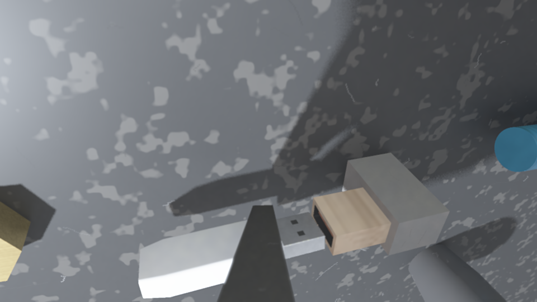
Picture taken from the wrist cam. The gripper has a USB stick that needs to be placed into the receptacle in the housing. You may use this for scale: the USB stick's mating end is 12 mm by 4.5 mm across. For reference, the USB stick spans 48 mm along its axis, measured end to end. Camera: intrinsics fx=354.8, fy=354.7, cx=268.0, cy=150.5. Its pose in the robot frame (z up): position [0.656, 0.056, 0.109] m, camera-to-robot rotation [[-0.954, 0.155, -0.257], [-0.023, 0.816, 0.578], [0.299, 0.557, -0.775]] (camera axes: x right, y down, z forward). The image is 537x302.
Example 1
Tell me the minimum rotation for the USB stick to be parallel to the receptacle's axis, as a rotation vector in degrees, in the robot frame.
[0, -1, -2]
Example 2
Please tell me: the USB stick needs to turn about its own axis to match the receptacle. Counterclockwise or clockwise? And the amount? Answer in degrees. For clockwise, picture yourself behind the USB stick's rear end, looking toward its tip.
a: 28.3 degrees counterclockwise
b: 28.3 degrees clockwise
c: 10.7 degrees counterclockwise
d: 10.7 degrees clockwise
d
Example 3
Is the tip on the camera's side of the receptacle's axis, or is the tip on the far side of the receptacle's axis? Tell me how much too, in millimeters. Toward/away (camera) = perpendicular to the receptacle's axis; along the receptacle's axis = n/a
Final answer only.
Camera's side, 0.5 mm
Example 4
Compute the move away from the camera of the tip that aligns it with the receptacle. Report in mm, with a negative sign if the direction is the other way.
0.5
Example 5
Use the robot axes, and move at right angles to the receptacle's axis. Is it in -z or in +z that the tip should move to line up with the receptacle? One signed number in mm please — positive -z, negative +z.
0.8
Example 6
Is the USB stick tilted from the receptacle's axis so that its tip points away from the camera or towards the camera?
Towards
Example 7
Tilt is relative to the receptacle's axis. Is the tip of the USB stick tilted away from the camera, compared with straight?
No
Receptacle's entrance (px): (322, 225)
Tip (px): (316, 229)
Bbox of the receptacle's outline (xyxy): [313, 203, 333, 248]
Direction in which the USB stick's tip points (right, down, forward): [0.96, -0.18, 0.22]
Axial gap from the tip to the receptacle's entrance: 2.2 mm
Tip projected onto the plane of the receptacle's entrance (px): (323, 227)
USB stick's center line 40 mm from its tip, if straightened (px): (172, 262)
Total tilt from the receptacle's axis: 2.3 degrees
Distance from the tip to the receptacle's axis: 0.8 mm
